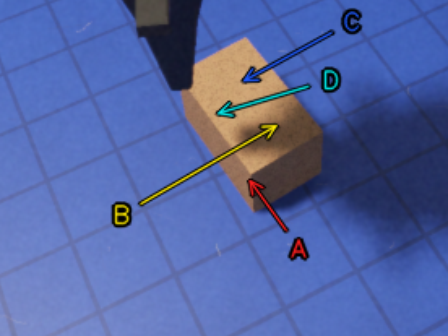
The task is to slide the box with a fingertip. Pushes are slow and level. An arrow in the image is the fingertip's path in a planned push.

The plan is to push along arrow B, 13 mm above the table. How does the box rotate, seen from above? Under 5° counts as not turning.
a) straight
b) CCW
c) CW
b
